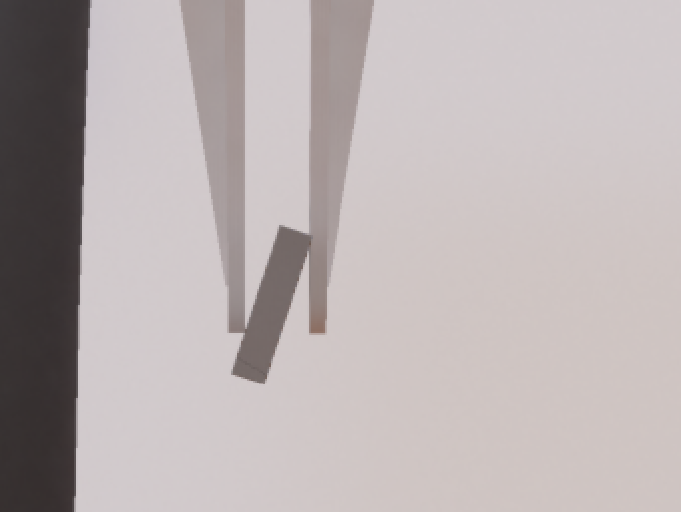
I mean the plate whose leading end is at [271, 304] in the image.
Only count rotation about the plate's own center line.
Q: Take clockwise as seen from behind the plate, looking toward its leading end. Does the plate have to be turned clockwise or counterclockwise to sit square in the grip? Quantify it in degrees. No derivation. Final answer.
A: Clockwise, 18.0°
